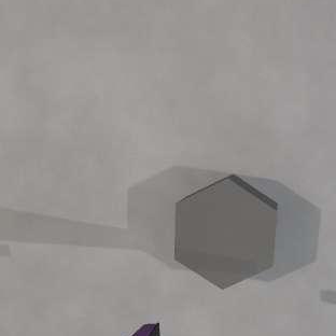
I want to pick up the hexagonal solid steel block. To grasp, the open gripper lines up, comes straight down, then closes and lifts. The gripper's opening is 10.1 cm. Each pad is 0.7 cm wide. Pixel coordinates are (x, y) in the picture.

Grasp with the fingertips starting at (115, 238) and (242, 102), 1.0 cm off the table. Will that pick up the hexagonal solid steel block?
No
